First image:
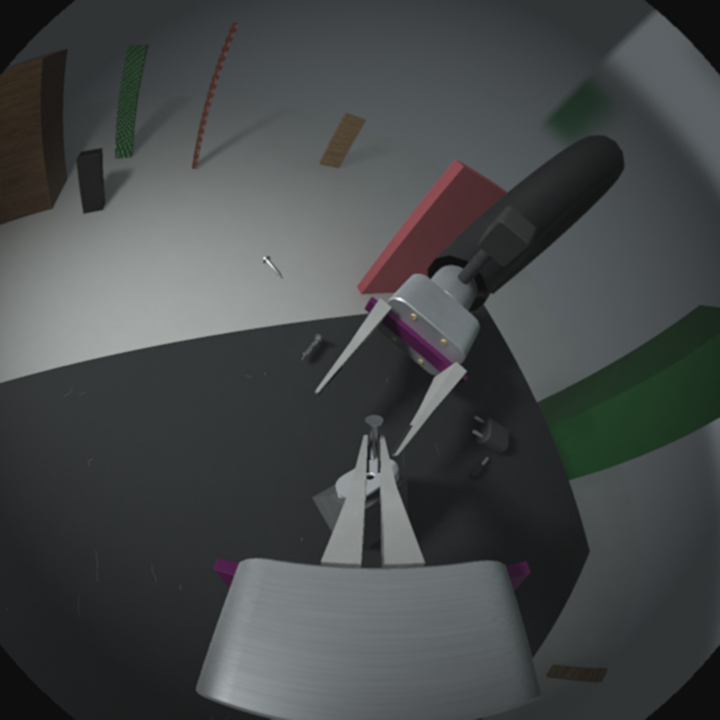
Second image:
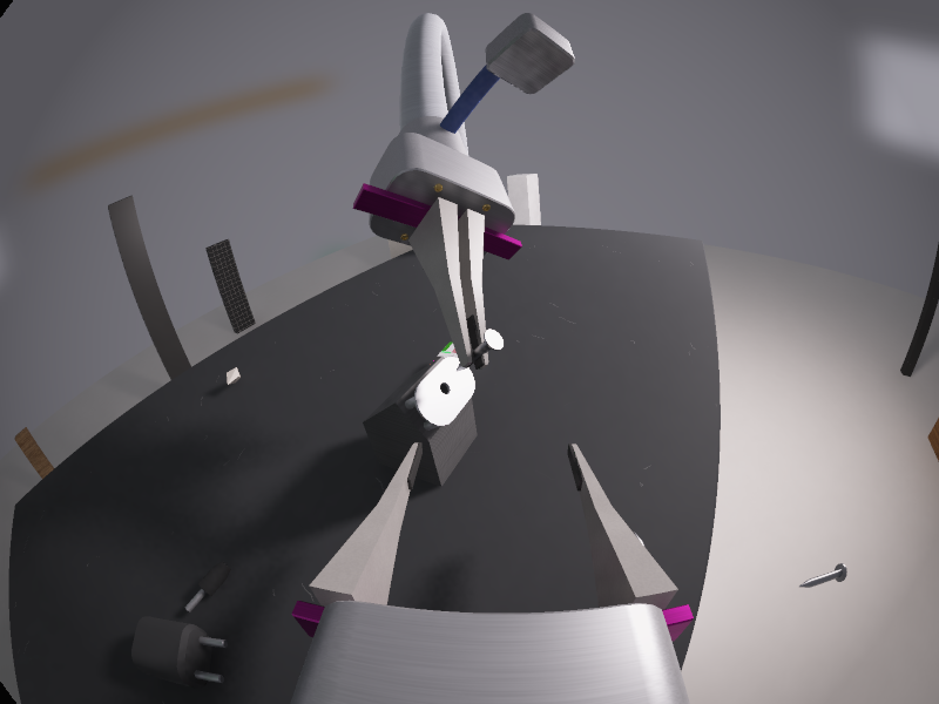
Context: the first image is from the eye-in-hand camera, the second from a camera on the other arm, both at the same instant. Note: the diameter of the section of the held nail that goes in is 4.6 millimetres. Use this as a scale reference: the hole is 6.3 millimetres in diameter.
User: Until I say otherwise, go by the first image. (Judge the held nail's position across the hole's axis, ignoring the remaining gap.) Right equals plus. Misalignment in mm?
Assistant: 3 mm
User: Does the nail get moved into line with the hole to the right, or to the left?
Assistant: left
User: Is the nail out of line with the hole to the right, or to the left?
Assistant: right
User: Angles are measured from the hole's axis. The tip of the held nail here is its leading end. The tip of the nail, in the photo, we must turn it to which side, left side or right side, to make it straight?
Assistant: right
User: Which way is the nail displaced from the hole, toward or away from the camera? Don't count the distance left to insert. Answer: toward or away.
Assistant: toward
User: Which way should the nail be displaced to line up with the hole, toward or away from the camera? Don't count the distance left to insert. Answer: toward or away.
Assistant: away
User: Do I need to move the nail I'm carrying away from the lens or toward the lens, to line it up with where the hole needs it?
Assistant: I need to move it away from the lens.
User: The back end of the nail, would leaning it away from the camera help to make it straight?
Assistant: Yes
